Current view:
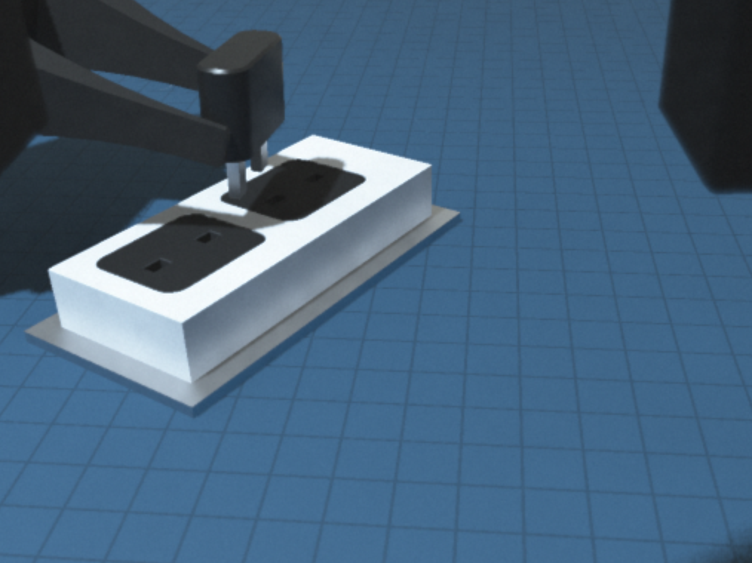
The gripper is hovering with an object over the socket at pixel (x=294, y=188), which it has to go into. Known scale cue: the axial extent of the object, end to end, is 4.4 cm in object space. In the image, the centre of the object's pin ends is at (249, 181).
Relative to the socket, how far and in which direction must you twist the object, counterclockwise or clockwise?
Twist it 23° clockwise.

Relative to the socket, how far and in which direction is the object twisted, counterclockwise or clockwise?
It's twisted 23° counterclockwise.

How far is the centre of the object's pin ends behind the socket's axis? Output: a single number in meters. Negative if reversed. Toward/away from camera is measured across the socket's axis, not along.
-0.0150

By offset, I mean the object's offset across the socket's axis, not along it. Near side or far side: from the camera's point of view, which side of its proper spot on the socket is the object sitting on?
Near side

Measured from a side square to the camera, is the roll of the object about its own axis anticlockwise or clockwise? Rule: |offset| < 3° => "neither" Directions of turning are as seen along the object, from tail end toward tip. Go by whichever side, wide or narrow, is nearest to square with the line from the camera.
clockwise

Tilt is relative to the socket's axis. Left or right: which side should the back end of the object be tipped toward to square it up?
Left

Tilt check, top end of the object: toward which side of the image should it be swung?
Left

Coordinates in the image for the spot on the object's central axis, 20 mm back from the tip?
(245, 123)

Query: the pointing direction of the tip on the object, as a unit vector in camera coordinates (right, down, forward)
[-0.03, 0.85, 0.53]

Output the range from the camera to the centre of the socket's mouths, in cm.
34.1 cm

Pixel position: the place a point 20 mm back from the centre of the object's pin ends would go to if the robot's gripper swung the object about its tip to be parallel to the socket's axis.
(243, 123)

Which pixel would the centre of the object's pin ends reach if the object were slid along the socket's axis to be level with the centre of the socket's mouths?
(252, 209)
